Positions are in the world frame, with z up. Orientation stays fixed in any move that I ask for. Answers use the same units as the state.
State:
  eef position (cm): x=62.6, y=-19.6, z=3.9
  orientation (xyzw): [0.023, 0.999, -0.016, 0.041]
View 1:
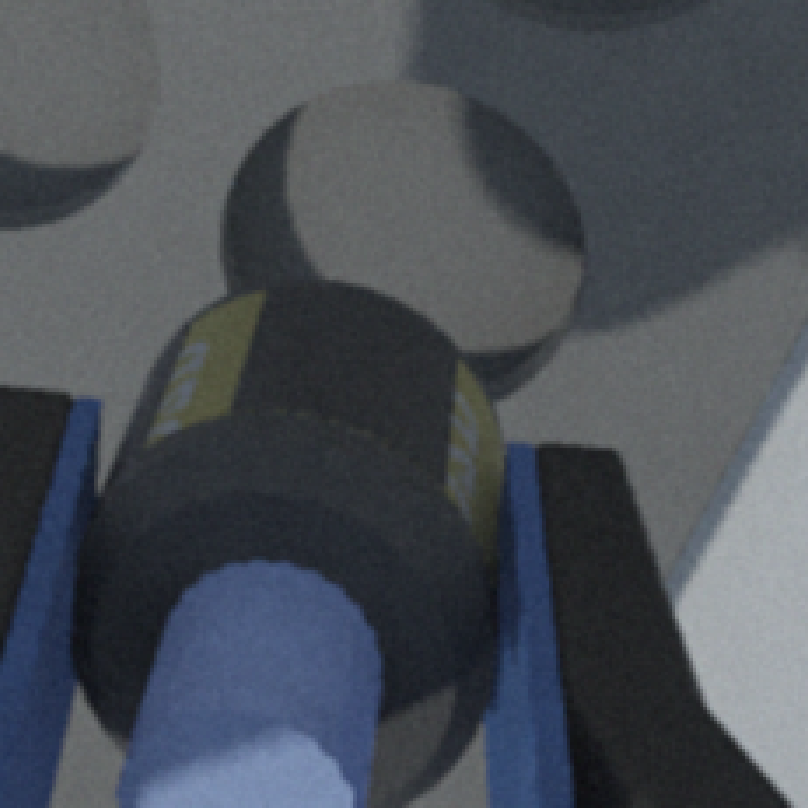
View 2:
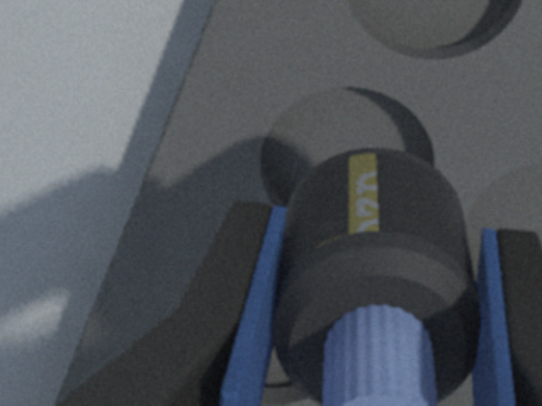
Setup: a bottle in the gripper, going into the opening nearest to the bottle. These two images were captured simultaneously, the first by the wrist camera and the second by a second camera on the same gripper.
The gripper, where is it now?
x=62.6, y=-19.6, z=3.9
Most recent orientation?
[0.023, 0.999, -0.016, 0.041]
